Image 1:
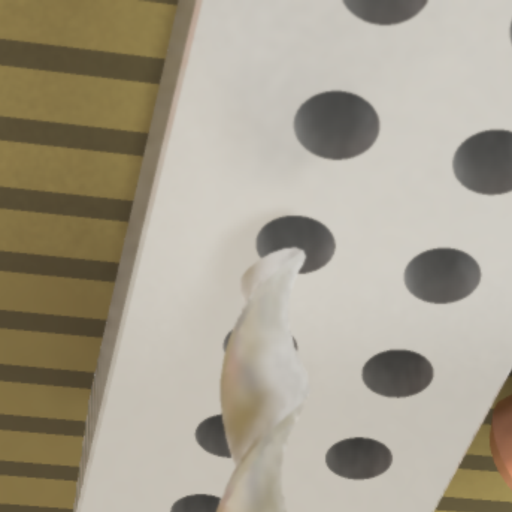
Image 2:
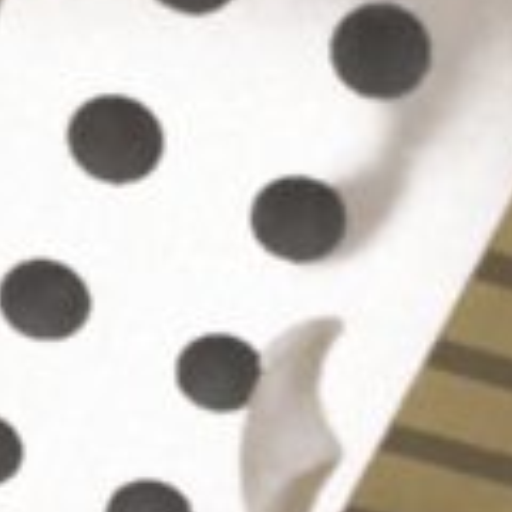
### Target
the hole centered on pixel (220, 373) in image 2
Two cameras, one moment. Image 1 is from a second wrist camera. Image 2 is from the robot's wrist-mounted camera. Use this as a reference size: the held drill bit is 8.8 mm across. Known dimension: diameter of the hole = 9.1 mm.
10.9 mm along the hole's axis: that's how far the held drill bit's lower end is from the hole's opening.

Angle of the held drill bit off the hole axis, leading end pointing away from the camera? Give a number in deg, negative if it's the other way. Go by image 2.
-2
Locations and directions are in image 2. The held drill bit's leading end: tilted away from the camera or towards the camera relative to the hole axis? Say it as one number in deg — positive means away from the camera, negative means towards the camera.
-2
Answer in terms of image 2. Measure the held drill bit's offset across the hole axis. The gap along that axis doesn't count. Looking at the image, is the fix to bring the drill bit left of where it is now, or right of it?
The fix is to bring it left.
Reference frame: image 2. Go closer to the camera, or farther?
Farther.
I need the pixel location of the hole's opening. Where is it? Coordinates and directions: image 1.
(336, 126)
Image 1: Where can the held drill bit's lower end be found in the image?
(271, 270)
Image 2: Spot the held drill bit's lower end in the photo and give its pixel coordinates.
(303, 340)
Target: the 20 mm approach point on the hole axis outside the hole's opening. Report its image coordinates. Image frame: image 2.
(200, 484)
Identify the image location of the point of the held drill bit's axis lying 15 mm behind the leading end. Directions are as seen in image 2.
(294, 432)
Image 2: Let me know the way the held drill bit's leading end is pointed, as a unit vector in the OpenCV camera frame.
[-0.02, -0.49, 0.87]
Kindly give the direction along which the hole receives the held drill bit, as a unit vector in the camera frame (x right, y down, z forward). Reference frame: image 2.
[-0.03, -0.46, 0.89]
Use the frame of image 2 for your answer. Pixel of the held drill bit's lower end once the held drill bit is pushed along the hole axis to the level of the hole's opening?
(309, 286)
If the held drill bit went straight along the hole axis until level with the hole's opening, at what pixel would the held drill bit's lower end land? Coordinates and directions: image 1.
(274, 201)
